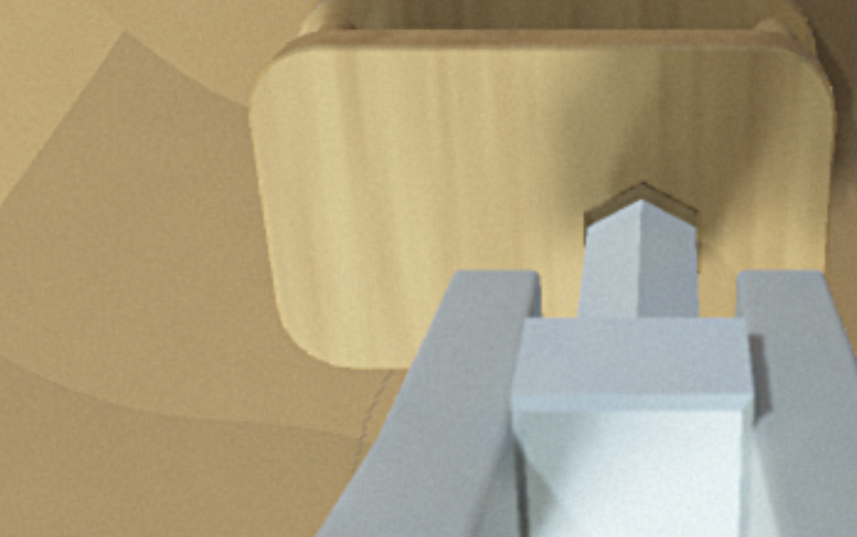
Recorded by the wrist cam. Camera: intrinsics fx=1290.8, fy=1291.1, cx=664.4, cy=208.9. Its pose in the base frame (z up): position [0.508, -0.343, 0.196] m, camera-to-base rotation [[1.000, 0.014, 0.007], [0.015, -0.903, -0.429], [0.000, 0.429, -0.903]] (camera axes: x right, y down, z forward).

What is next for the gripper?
It's lined up and straight, so slide it straight in.
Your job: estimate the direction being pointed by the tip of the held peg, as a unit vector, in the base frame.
[0.00, 0.00, -1.00]
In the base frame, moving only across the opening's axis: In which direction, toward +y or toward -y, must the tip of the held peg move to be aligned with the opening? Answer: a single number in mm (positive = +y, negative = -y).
0.1
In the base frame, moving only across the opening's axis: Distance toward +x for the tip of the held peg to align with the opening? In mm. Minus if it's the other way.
0.1
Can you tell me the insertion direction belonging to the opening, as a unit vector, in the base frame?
[0.00, 0.00, -1.00]
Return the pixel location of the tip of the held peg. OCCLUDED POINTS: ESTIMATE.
(641, 252)
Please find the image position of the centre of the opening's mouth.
(642, 242)
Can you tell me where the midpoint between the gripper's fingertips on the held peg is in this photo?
(639, 338)
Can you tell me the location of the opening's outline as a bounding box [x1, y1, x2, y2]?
[588, 189, 696, 293]
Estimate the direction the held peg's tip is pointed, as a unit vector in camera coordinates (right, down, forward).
[0.00, -0.43, 0.90]
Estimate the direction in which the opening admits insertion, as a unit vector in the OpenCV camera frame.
[0.00, -0.43, 0.90]
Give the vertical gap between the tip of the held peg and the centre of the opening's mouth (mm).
2.3
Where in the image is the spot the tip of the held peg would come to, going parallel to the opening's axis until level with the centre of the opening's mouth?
(642, 243)
